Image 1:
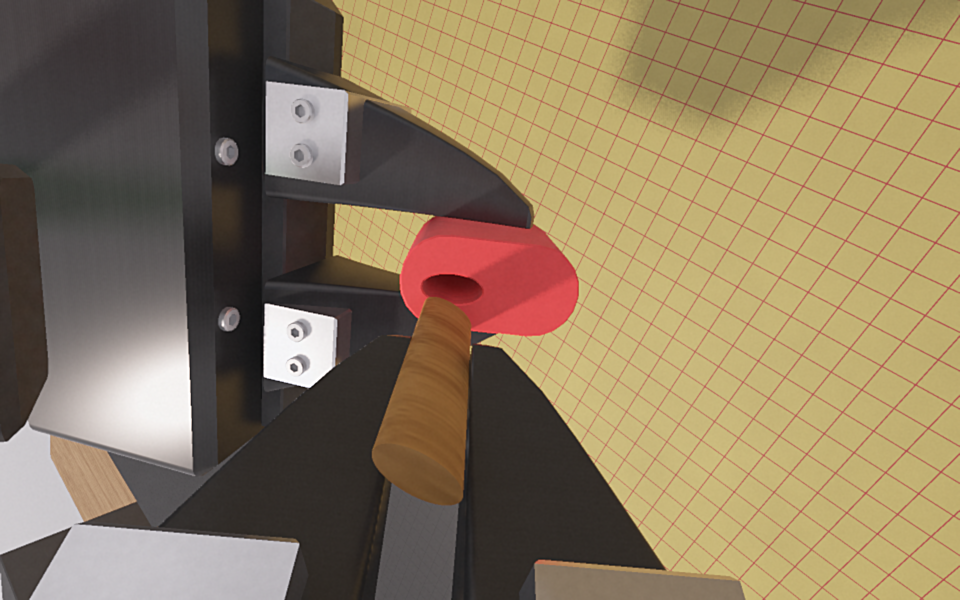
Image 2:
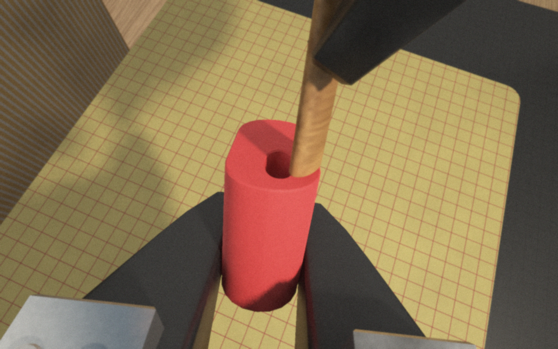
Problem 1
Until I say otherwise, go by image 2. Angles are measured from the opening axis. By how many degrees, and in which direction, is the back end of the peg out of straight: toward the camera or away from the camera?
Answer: 2°, toward the camera
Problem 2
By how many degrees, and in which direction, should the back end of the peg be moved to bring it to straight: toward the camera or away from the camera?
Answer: 2°, away from the camera
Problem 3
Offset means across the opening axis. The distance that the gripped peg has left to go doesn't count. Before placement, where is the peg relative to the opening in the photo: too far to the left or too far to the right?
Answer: It's too far to the right.
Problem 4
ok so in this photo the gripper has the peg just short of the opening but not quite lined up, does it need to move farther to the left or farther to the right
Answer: farther to the left
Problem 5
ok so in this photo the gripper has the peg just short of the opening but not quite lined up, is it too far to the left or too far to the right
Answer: too far to the right
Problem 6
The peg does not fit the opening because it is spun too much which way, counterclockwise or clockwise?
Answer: clockwise
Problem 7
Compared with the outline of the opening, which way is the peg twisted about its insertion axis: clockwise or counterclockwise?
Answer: It's twisted clockwise.
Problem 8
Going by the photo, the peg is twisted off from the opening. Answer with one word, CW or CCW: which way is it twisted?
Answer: CW
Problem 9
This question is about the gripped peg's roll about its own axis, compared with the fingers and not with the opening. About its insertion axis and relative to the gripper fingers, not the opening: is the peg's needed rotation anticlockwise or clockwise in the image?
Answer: anticlockwise
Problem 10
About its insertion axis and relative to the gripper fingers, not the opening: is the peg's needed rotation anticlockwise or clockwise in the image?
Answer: anticlockwise
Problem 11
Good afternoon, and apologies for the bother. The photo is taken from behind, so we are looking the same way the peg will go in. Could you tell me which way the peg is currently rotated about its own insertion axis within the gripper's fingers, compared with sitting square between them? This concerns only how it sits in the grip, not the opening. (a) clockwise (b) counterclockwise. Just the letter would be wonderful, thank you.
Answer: a
